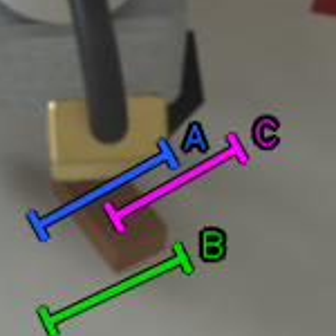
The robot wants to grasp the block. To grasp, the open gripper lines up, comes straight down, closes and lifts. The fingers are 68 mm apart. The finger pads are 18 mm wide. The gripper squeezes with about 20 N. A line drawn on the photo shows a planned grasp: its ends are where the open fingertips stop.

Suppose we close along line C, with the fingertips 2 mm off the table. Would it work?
No.
